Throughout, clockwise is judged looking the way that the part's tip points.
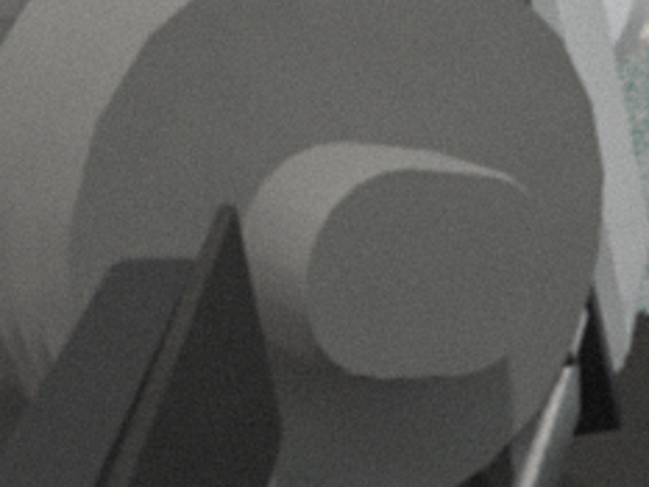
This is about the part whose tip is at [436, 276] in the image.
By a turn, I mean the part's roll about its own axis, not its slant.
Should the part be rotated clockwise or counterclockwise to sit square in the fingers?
clockwise
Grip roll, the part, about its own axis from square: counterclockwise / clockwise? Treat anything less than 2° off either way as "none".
counterclockwise
